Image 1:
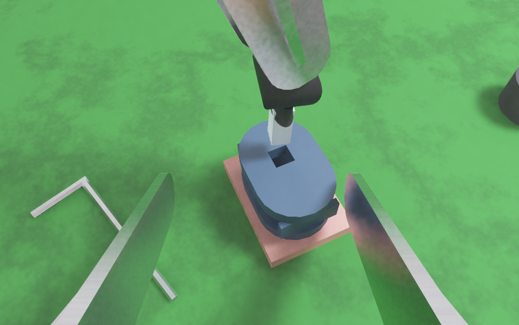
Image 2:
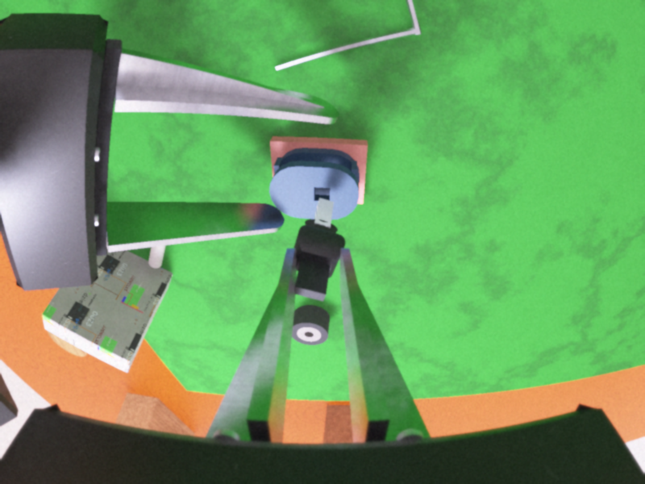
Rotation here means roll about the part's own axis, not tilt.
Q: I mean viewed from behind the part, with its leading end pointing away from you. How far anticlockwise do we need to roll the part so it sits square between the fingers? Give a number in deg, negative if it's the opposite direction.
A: 14
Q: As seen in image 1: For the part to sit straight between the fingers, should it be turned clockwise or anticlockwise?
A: Anticlockwise
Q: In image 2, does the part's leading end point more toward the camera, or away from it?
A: Away
